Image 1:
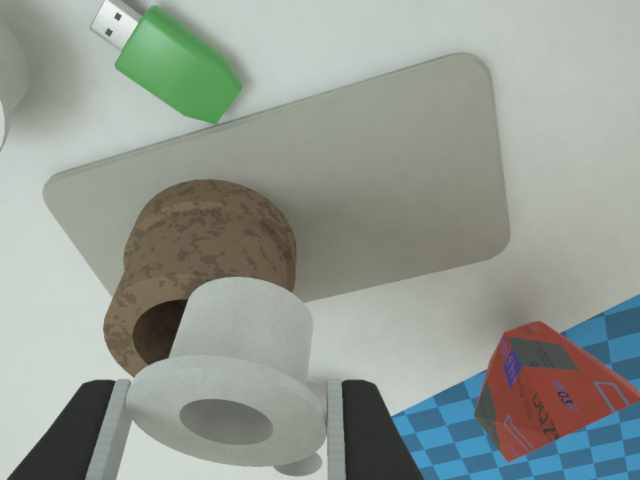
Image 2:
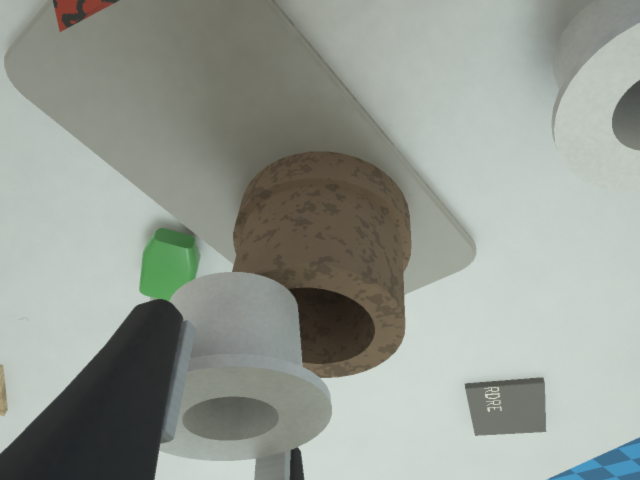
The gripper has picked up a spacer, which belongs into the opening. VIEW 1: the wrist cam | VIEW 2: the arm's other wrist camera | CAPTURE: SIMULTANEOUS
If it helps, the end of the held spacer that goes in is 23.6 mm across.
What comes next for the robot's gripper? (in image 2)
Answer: Tilt the spacer's tail end 10 degrees left, pivoting on its leading end. Move the spacer 15.1 mm right and 5.2 mm farther from the camera. Then guide it straight in.
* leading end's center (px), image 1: [250, 319]
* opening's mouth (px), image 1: [194, 343]
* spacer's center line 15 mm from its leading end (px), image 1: [233, 392]
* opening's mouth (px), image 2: [312, 328]
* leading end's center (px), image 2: [233, 313]
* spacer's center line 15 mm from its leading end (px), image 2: [231, 388]
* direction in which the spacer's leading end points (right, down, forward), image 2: [-0.08, -0.72, 0.69]
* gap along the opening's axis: 3.5 mm
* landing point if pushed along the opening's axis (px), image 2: [237, 299]
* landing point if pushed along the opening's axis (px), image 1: [251, 306]
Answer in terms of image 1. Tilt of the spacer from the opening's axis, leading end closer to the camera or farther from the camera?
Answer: closer
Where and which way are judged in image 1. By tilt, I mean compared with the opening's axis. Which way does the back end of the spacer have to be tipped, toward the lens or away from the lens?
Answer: Toward the lens
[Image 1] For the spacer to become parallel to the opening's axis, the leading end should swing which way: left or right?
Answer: left
